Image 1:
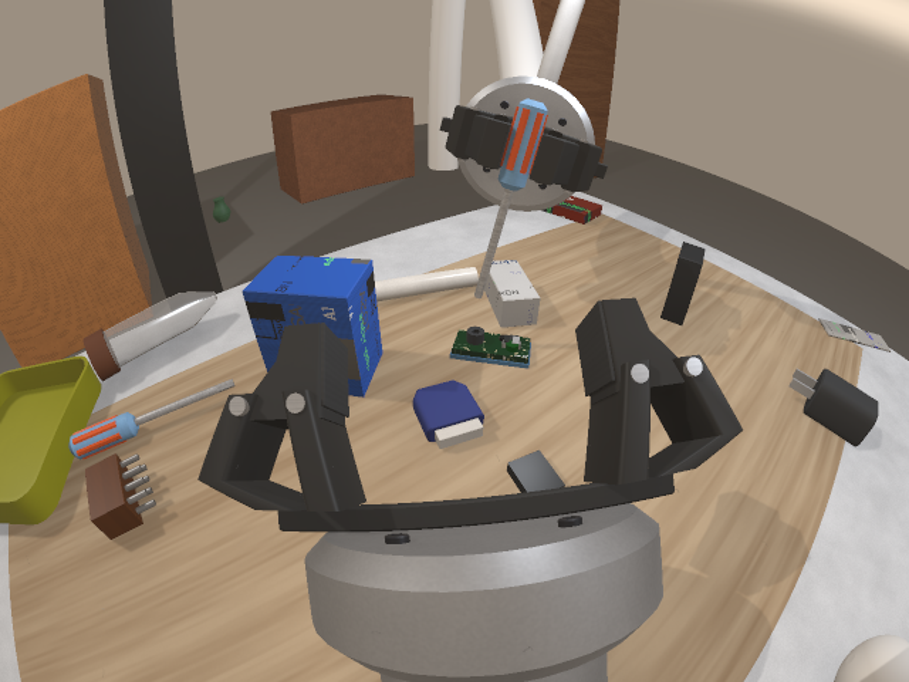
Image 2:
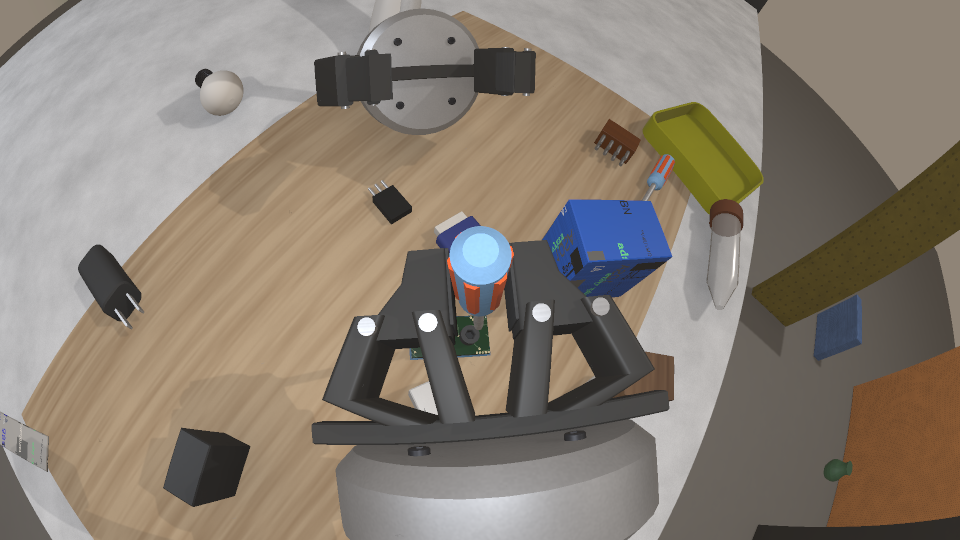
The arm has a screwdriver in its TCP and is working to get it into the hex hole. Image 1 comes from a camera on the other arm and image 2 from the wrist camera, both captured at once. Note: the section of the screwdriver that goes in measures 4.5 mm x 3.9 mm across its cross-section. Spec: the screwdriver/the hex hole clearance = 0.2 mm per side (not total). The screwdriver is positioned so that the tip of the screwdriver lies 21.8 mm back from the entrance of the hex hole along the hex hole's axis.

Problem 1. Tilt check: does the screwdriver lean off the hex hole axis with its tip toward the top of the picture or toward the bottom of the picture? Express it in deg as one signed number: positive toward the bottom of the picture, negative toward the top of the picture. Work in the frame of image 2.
-3
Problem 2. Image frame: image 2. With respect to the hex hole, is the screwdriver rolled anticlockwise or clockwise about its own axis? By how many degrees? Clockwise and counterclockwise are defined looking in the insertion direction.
Can't tell exactly from this view: somewhere between 14° clockwise and 15° anticlockwise. A closer look or another angle would help.
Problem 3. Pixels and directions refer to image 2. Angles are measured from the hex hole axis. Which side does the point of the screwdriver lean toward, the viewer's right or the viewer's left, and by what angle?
The viewer's right, 11°
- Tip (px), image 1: [477, 297]
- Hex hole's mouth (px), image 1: [475, 330]
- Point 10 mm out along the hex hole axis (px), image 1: [476, 315]
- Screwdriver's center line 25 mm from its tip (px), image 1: [489, 255]
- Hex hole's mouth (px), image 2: [470, 334]
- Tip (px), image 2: [478, 326]
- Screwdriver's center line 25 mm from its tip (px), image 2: [478, 317]
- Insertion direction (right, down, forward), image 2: [-0.20, 0.34, 0.92]
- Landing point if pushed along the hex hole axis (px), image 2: [470, 334]
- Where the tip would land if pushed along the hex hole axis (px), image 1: [475, 330]
